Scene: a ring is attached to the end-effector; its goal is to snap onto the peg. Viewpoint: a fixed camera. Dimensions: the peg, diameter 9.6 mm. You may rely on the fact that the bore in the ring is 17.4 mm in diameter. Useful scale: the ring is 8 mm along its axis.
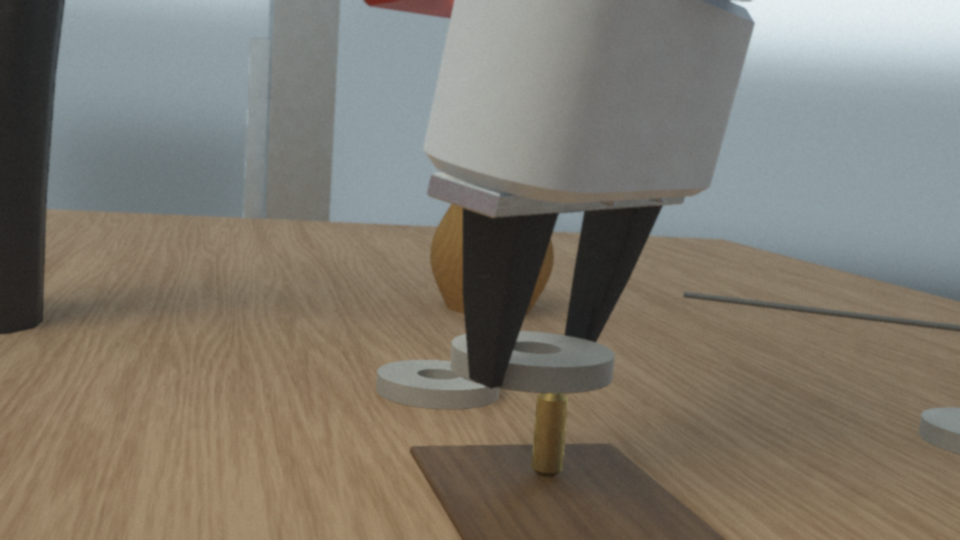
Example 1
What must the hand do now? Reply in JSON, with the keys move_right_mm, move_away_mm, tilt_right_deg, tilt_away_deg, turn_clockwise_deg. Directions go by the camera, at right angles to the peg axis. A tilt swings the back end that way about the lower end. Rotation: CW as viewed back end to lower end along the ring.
{"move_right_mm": 7.1, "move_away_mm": 0.9, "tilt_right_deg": 0, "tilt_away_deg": 0, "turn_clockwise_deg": 0}
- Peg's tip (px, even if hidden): (553,391)
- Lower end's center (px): (531,372)
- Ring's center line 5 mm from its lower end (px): (532,356)
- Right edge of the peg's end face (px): (562,392)
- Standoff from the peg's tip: 5.5 mm
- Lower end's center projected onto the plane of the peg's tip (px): (529,389)
